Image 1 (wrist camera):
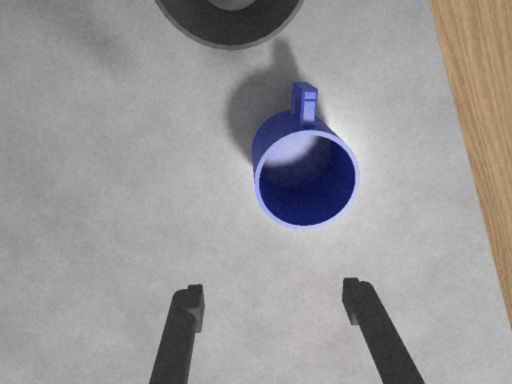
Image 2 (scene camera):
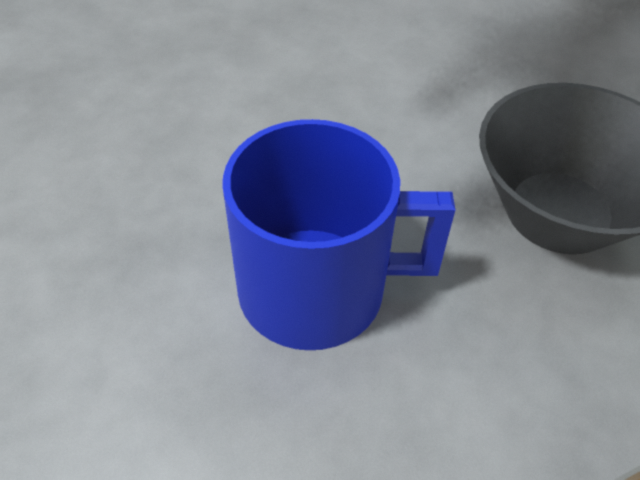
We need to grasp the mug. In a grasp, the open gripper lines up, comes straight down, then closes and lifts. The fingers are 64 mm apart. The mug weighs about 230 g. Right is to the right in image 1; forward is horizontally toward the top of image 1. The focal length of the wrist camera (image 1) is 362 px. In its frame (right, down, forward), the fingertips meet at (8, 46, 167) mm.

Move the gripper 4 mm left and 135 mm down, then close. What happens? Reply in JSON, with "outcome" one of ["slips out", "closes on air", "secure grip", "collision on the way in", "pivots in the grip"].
{"outcome": "secure grip"}

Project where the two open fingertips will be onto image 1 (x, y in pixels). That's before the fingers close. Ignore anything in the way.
(215, 187) and (294, 184)

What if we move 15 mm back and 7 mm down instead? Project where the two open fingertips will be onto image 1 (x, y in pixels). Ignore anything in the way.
(207, 310) and (335, 304)

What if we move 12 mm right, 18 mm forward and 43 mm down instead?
(232, 217) and (347, 212)

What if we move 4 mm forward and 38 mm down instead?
(210, 244) and (325, 240)

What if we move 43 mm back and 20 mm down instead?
(211, 335) and (325, 330)
